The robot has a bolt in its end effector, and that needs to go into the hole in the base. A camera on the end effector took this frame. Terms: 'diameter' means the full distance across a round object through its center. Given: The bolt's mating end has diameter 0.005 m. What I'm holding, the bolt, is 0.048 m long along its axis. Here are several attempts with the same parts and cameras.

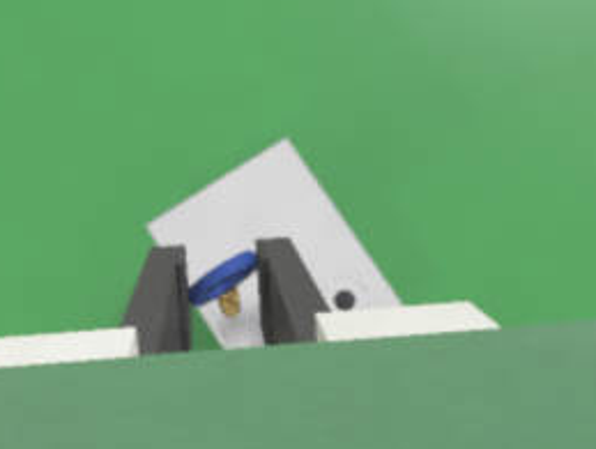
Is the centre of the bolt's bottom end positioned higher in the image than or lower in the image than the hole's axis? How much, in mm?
2.2 mm lower
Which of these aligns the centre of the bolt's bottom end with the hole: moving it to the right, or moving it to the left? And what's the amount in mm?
27.4 mm right
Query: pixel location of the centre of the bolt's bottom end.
(230, 307)
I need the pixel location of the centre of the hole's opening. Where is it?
(345, 300)
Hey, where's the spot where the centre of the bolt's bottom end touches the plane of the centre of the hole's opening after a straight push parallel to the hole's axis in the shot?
(231, 309)

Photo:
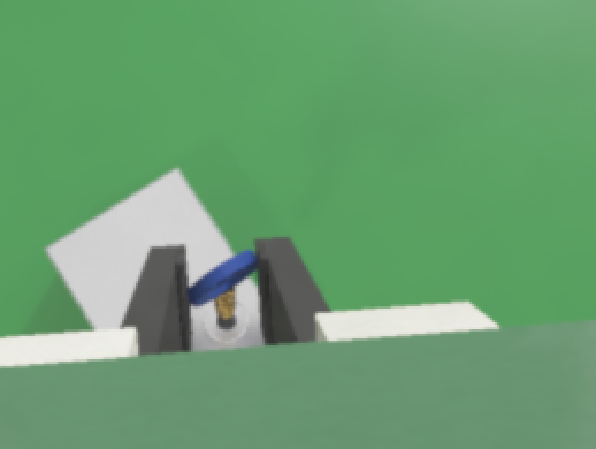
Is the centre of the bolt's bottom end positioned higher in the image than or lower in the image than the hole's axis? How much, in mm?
0.0 mm
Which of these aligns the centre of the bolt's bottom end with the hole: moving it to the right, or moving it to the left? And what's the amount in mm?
0.0 mm
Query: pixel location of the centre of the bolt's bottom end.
(225, 308)
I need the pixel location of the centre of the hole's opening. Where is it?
(226, 320)
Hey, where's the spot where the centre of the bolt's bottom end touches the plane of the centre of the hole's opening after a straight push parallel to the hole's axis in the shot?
(226, 320)

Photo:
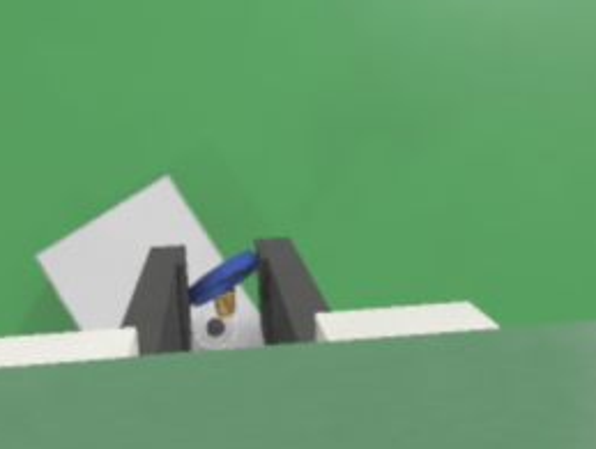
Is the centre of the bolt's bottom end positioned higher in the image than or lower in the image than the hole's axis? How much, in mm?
1.6 mm higher
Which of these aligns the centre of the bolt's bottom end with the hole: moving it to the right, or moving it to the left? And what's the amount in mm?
2.8 mm left
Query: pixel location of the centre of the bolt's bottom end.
(225, 308)
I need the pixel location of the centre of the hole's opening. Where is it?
(215, 327)
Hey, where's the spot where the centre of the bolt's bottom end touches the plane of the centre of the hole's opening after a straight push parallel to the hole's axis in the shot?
(226, 320)

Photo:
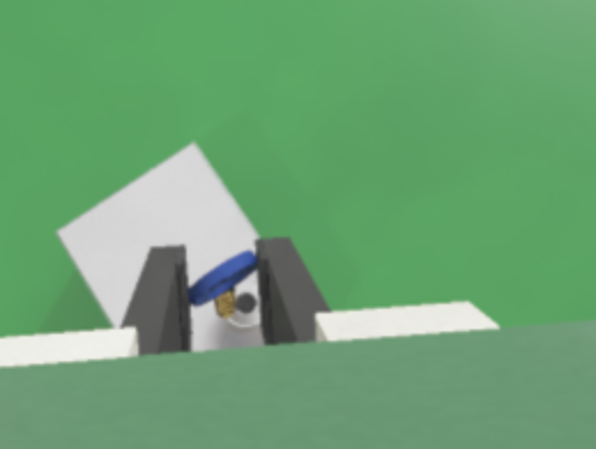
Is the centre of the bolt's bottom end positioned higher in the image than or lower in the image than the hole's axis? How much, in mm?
1.7 mm lower
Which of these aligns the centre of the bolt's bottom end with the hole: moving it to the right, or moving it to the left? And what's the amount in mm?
4.6 mm right
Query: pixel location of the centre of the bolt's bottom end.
(225, 308)
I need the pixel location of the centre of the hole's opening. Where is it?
(245, 302)
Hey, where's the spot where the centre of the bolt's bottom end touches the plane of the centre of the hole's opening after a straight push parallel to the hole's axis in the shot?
(226, 310)

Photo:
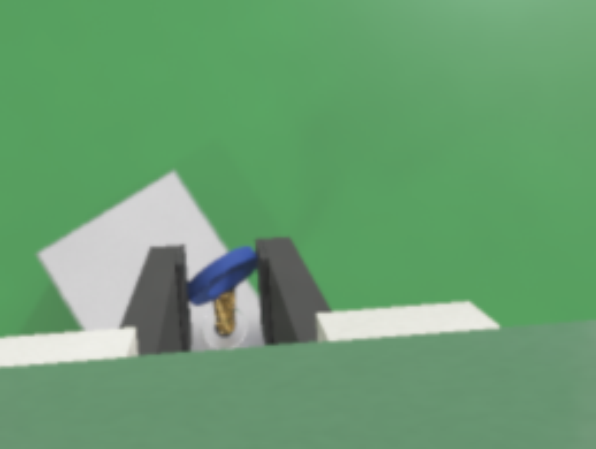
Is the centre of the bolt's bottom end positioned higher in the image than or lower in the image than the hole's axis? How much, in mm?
1.3 mm lower
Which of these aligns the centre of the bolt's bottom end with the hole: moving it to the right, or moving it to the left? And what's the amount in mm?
0.6 mm left
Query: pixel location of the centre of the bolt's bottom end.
(226, 324)
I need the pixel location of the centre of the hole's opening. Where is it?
(224, 327)
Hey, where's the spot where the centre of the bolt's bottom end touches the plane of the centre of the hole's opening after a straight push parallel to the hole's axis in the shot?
(226, 332)

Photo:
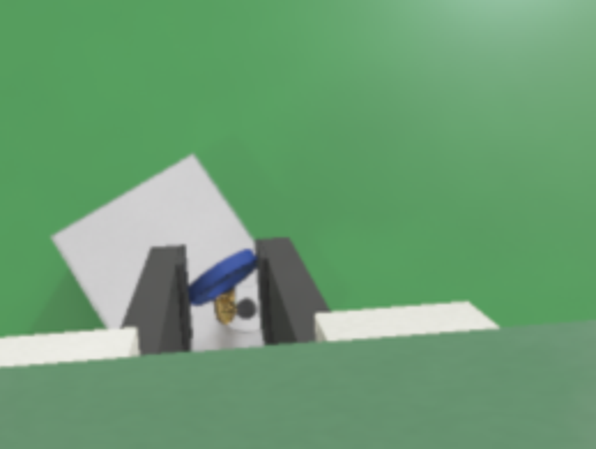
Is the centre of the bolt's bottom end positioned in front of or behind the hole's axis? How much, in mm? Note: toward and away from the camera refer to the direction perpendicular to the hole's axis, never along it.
2.1 mm in front
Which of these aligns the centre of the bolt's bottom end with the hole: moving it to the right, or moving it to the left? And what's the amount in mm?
5.0 mm right
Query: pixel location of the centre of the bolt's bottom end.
(225, 314)
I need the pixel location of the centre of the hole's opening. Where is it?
(246, 308)
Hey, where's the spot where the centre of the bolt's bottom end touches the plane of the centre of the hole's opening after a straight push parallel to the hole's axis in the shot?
(225, 317)

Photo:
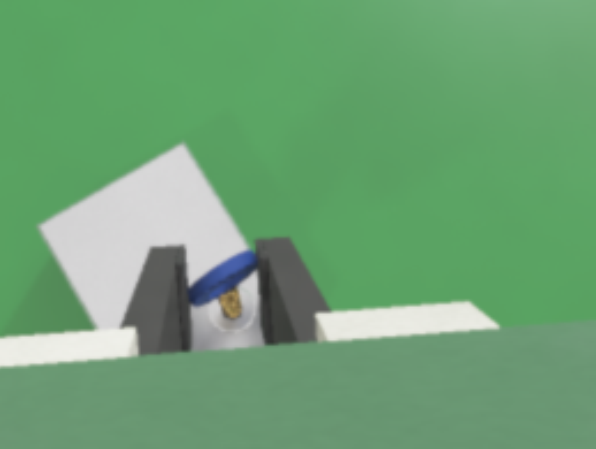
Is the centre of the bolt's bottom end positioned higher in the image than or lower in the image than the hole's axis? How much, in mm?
0.0 mm
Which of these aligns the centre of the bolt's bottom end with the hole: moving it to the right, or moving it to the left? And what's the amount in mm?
0.0 mm
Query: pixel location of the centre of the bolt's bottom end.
(231, 307)
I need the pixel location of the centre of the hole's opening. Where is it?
(231, 308)
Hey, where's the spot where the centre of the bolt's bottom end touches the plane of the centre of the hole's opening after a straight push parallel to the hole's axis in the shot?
(231, 308)

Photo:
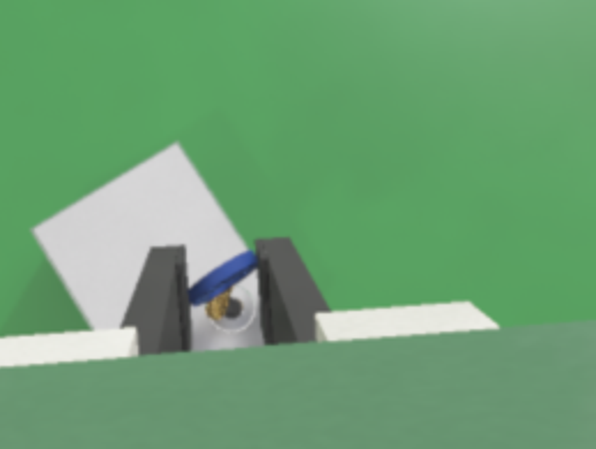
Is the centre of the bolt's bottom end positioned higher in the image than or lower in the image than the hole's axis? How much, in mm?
0.5 mm lower
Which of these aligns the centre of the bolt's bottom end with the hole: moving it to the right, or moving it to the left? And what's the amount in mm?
3.8 mm right
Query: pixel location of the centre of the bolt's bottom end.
(215, 309)
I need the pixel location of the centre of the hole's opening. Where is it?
(231, 308)
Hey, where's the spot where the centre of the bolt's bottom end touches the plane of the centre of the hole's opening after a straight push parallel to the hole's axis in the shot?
(215, 310)
